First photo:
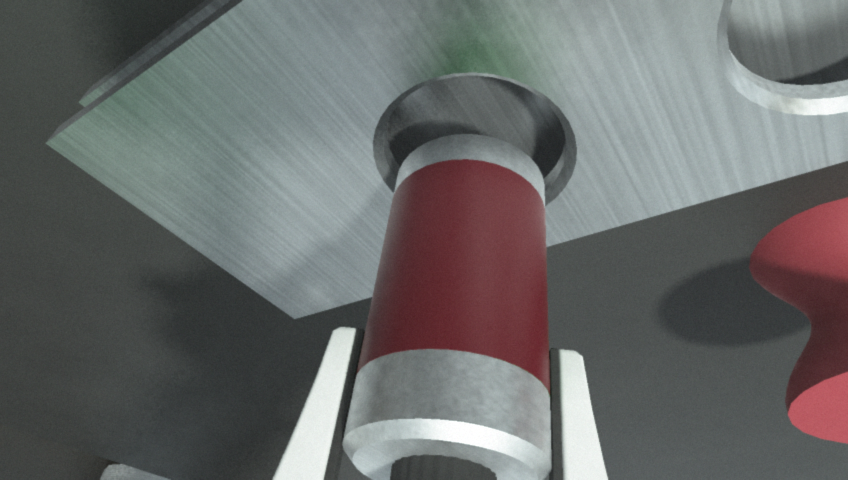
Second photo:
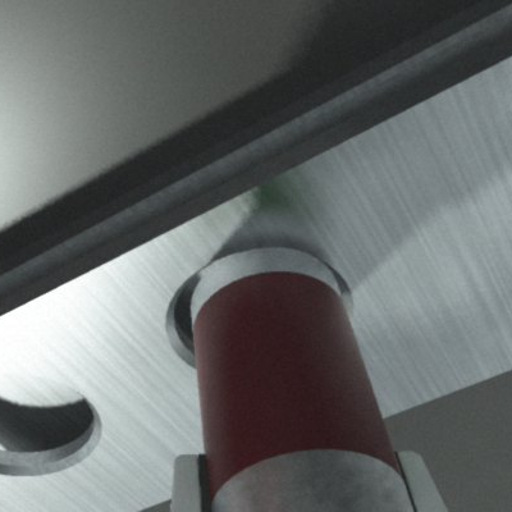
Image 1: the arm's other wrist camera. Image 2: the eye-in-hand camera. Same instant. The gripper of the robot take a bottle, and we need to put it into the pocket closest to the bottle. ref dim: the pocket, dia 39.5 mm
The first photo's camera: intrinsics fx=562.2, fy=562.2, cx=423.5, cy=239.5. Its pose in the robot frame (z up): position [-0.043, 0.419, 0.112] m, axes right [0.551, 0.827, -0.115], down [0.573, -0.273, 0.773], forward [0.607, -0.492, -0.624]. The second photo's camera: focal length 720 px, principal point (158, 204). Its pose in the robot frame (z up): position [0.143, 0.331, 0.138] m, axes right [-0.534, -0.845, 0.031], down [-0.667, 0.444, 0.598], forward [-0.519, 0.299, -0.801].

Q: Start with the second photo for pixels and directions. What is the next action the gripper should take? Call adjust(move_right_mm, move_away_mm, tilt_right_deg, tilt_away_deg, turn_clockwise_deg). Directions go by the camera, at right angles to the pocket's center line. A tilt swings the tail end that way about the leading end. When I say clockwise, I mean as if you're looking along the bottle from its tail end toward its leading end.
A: adjust(-1.9, 7.3, 0, 0, 0)
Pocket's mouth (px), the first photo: (472, 159)
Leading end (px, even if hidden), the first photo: (470, 184)
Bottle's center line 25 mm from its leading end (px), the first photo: (461, 274)
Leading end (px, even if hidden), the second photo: (263, 297)
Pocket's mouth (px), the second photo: (259, 320)
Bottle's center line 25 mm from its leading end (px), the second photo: (282, 386)
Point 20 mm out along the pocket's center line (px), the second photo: (273, 390)
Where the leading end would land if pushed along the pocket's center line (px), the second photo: (263, 297)
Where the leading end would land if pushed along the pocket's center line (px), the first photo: (470, 184)
